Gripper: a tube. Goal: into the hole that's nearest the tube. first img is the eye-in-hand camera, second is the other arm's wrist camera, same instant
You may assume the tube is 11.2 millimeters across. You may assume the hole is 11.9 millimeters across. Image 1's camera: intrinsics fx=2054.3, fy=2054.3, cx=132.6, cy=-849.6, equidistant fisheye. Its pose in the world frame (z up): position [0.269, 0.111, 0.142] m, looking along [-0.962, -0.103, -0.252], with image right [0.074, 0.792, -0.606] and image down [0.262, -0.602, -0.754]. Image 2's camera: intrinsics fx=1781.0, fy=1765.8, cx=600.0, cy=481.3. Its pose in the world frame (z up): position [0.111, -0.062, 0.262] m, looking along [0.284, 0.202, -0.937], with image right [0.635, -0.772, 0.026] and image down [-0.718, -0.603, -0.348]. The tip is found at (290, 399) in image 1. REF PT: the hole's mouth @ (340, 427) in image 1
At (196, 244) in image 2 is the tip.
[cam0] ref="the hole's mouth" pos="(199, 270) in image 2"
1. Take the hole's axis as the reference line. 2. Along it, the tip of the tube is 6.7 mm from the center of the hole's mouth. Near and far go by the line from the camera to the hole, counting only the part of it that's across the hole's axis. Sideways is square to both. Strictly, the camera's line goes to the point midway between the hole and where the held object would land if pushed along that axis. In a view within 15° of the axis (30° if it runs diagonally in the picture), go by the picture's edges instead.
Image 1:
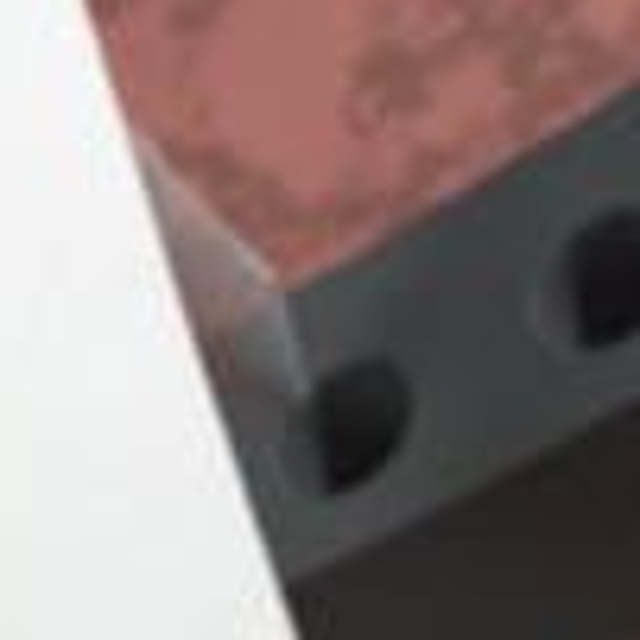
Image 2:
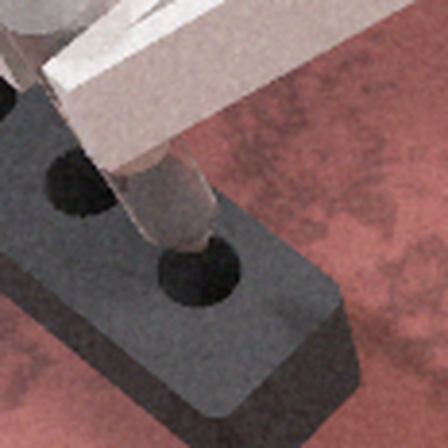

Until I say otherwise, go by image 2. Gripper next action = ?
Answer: Swing the tube's tail end 5° to the right, pivoting on its tip. Shift the tube 1.0 mm to the left. Then slide it straight in.
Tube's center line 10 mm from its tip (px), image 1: (211, 325)
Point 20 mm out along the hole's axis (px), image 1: (178, 302)
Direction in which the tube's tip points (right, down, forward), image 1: [0.58, 0.80, 0.18]
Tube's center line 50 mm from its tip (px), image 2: (79, 53)
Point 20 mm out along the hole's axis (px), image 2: (172, 202)
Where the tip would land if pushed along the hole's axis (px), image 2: (205, 265)
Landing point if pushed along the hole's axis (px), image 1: (341, 438)
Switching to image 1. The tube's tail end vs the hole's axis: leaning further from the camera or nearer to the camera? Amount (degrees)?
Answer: Further, 3°
